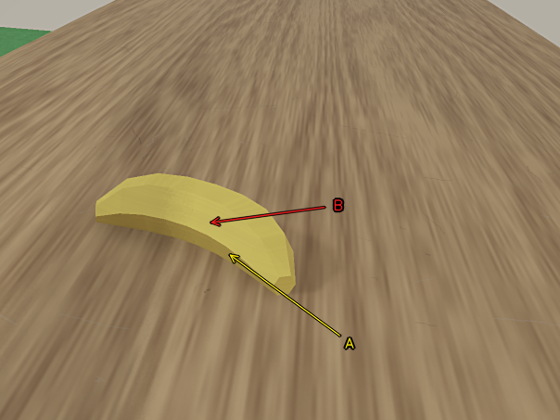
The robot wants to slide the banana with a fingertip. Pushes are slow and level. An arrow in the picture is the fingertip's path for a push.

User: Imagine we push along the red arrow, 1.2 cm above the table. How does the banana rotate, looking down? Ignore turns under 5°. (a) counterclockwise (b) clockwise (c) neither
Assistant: b
